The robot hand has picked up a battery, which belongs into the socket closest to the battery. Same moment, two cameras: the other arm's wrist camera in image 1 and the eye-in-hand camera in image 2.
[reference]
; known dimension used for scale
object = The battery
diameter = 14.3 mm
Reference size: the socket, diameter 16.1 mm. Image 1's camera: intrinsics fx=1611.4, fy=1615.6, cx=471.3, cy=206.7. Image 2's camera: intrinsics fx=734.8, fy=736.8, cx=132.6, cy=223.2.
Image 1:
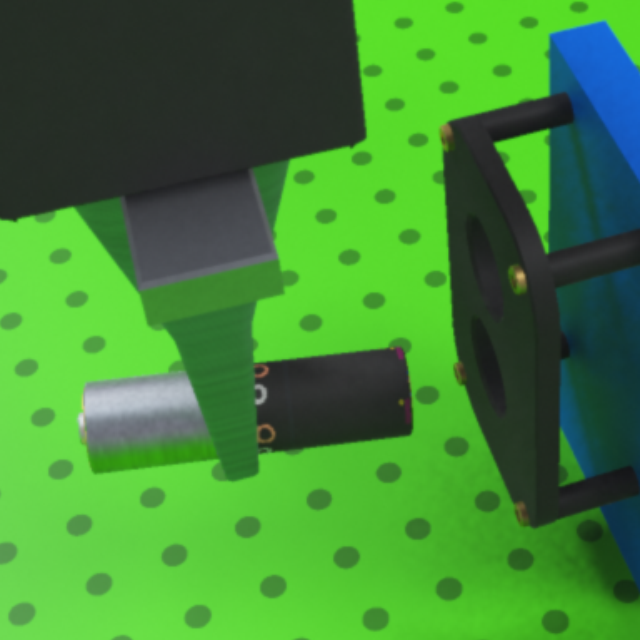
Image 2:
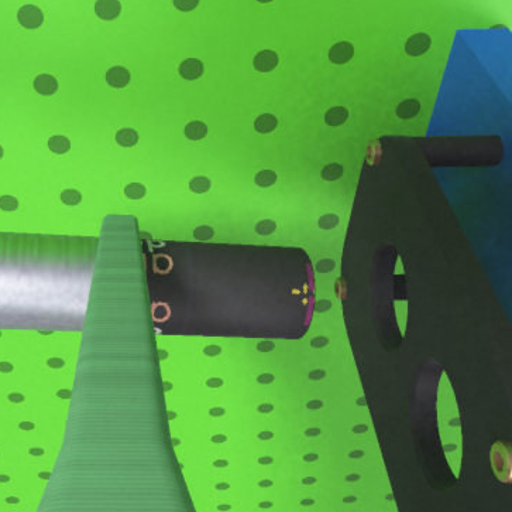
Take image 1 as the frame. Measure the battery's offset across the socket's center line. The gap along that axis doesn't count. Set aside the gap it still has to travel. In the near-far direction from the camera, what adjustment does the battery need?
Move it nearer the camera.
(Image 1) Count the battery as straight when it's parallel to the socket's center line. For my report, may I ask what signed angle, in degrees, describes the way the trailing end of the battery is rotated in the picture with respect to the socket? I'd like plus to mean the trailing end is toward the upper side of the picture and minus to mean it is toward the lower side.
+9°
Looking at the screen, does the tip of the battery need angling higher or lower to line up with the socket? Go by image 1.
Higher
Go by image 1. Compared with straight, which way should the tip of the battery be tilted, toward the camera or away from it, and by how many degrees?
Away from the camera, 3°
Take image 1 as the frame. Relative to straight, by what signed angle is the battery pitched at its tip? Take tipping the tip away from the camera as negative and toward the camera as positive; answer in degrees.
+3°
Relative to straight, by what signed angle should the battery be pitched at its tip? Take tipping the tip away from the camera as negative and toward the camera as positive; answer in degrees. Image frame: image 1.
-3°
